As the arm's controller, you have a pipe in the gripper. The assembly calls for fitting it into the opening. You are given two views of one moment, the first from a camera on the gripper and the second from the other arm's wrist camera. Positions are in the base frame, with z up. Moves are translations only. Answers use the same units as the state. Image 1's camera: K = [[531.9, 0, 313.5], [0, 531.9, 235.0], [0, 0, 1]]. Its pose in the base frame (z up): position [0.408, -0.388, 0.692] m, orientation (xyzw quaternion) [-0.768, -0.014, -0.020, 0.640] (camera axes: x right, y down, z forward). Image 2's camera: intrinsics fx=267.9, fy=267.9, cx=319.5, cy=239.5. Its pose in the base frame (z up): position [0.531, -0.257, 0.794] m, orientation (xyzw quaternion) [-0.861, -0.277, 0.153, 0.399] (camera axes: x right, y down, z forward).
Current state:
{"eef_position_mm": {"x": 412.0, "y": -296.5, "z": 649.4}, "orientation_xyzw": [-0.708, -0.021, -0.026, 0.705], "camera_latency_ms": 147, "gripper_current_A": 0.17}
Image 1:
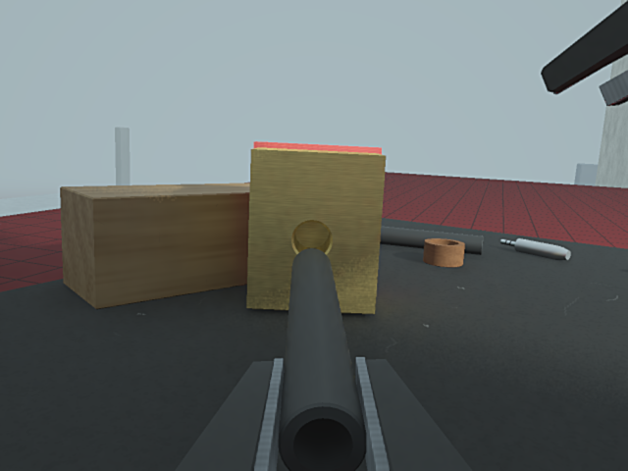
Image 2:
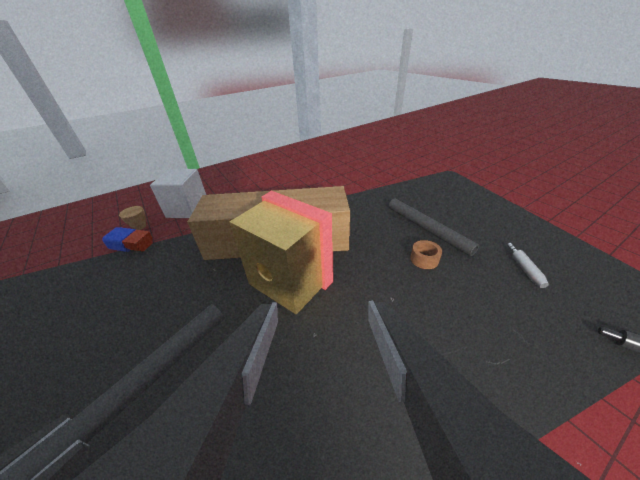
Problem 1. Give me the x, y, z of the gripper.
{"x": 412.0, "y": -296.5, "z": 649.4}
